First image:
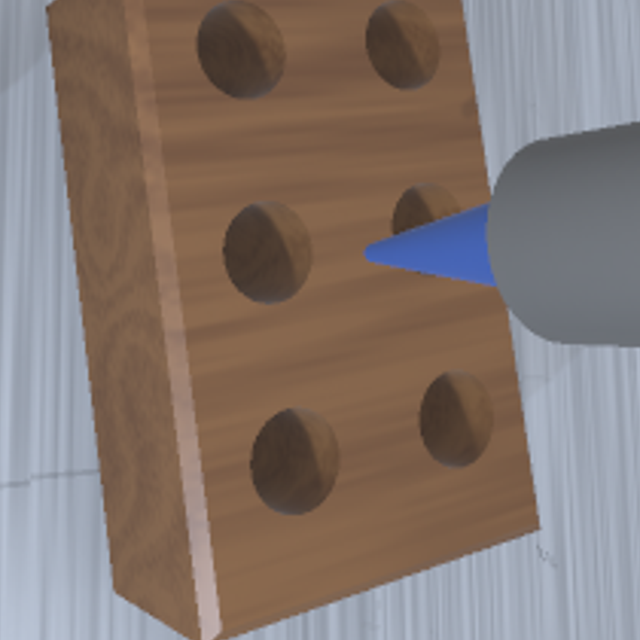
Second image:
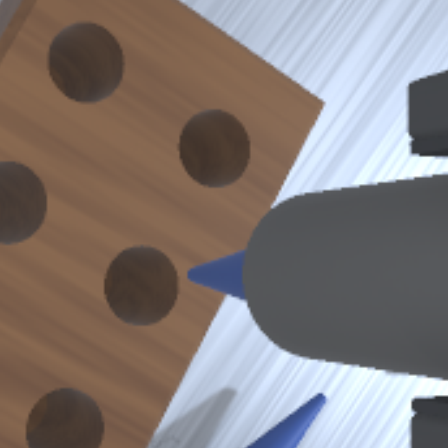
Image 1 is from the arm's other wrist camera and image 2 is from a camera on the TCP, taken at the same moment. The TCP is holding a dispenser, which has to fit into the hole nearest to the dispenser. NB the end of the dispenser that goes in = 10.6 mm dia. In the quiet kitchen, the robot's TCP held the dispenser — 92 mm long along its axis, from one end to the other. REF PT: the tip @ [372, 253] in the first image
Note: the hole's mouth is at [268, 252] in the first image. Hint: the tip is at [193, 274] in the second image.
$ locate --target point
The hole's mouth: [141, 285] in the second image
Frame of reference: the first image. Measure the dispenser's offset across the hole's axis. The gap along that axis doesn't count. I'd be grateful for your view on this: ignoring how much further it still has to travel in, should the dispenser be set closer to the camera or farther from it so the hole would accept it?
closer

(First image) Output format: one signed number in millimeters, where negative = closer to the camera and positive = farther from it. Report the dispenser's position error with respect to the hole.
2.2

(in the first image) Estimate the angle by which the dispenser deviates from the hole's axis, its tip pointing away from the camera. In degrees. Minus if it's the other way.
-1
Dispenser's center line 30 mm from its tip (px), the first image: [572, 238]
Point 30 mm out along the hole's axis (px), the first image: [411, 238]
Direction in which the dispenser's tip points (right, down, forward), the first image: [-0.50, 0.12, 0.85]
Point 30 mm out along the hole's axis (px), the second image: [239, 293]
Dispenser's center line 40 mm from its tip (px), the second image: [385, 276]
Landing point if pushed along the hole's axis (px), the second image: [135, 272]
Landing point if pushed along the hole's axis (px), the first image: [284, 260]

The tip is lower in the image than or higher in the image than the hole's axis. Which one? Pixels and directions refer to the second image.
Higher

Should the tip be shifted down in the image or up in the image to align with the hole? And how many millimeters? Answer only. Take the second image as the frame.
Down, 2.2 mm

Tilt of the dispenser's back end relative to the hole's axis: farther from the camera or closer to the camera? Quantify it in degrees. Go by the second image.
Closer, 1°
